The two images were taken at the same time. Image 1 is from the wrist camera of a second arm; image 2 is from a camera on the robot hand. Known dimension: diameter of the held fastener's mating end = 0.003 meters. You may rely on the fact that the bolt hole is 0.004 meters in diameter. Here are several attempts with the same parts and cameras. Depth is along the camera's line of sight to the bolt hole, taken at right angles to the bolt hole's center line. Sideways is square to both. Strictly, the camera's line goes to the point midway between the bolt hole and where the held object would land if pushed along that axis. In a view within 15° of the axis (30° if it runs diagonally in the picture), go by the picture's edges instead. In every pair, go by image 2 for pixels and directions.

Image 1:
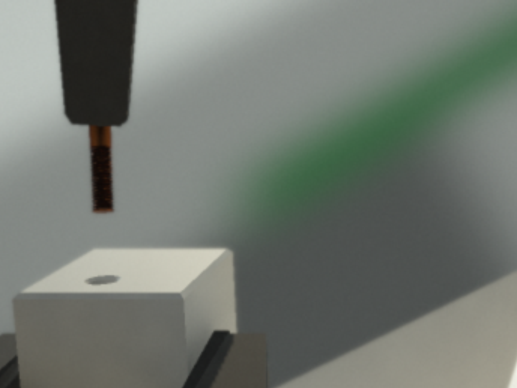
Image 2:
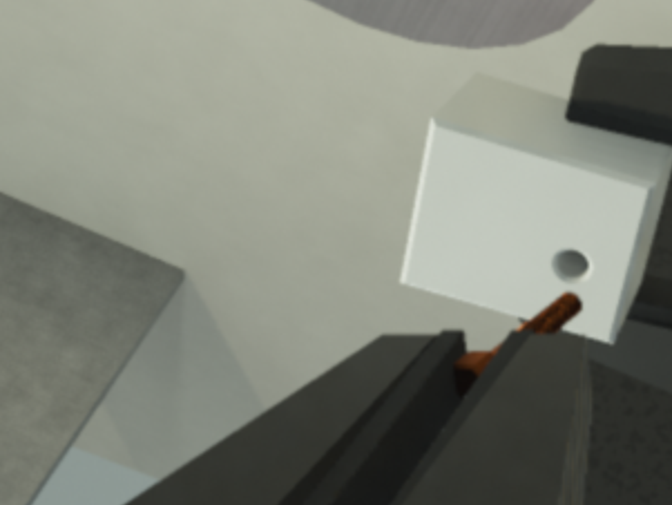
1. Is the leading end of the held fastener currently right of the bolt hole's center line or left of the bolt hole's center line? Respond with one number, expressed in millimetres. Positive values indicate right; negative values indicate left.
2

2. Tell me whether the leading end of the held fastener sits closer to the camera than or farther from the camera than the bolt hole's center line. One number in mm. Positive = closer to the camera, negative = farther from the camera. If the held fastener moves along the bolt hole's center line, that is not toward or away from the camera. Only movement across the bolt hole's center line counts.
2

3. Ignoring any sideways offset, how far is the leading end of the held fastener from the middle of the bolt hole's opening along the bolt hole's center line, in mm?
10 mm

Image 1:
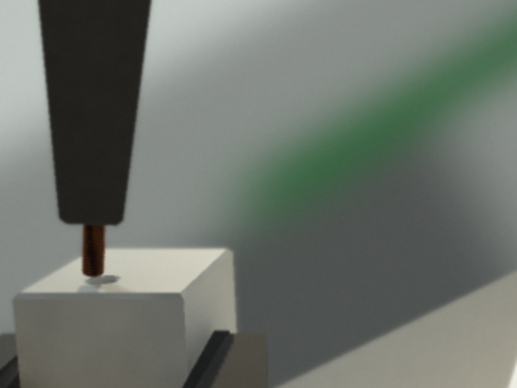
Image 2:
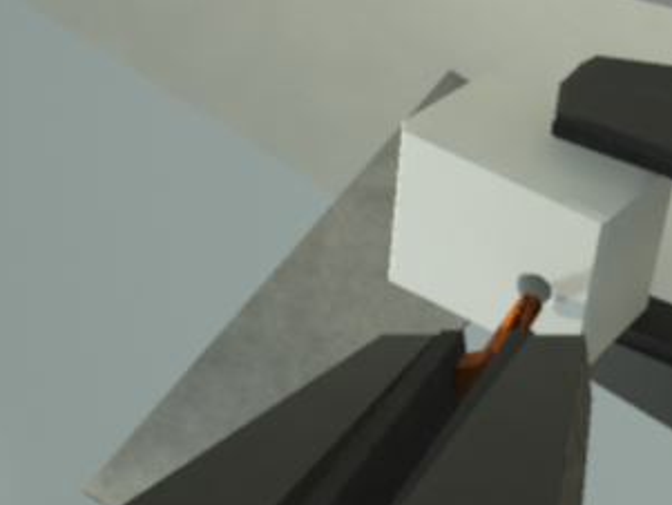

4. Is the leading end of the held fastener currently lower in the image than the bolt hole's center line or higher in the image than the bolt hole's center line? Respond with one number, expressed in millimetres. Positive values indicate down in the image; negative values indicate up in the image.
1

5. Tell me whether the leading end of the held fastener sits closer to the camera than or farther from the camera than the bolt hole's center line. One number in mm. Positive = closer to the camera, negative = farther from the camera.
-1

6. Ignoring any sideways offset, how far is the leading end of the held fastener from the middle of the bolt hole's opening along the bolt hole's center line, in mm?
1 mm

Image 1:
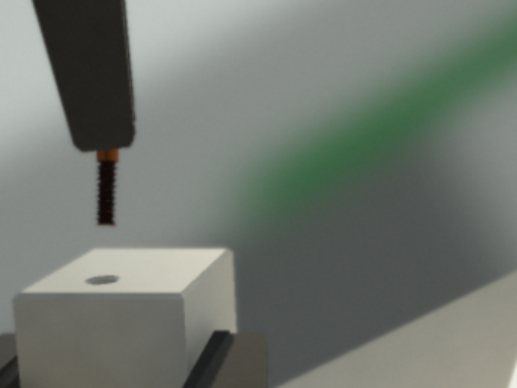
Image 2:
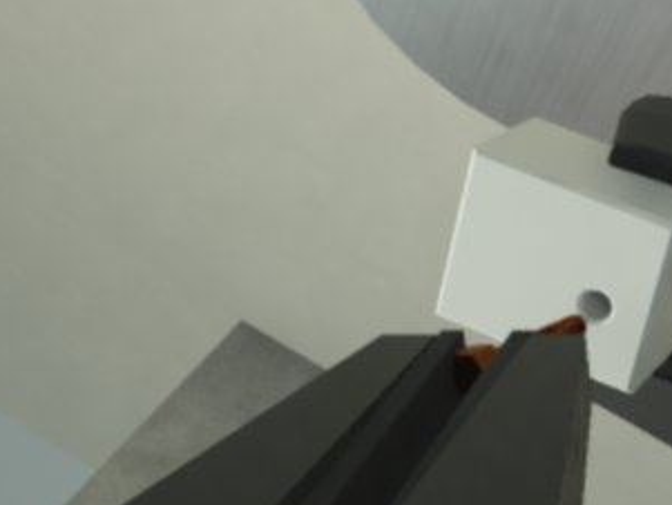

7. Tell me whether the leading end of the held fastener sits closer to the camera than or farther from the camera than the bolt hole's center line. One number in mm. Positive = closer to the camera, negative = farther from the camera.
2

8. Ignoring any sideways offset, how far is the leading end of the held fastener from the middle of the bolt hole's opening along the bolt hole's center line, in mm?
8 mm

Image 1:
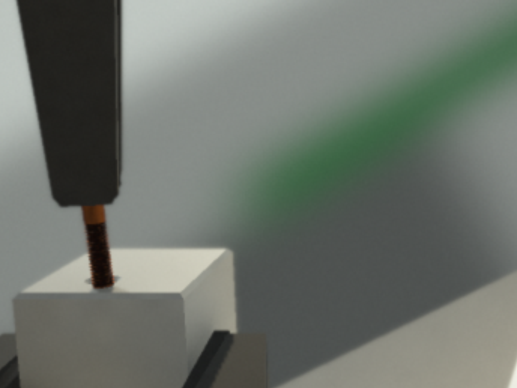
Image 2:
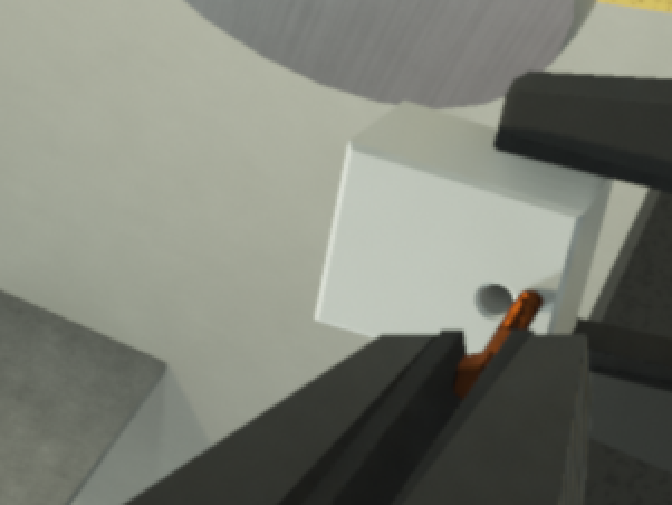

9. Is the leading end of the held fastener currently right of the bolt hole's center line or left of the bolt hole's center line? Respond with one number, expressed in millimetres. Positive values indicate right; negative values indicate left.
3

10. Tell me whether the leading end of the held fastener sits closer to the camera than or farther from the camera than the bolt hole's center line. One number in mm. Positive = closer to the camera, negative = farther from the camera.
3

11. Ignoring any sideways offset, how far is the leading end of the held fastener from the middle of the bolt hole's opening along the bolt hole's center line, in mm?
0 mm

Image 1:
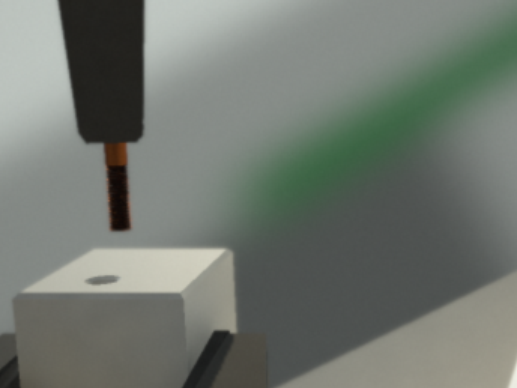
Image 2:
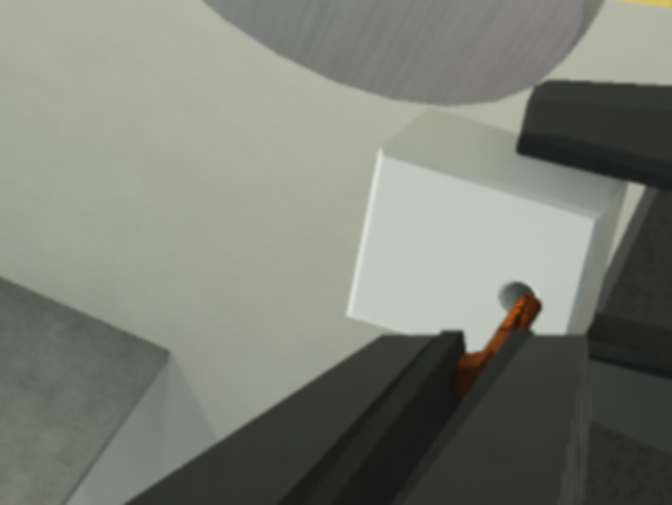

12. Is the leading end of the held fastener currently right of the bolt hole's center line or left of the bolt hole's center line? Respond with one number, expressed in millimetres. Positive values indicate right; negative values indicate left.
2

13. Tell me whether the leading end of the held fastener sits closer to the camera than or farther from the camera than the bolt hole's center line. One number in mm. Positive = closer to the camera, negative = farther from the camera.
5

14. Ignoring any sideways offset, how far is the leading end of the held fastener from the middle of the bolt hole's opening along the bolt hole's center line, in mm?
8 mm

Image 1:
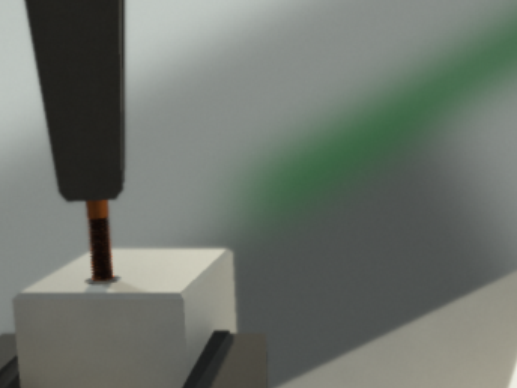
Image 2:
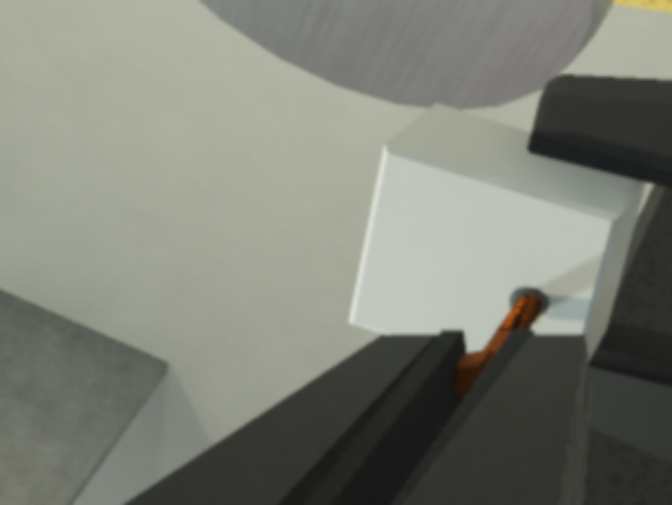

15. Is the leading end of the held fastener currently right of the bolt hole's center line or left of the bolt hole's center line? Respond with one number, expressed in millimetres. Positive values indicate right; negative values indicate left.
0

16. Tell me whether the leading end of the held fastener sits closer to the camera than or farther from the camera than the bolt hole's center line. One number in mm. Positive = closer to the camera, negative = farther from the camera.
0

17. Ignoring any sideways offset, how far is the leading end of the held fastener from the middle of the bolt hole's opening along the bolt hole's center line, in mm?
0 mm
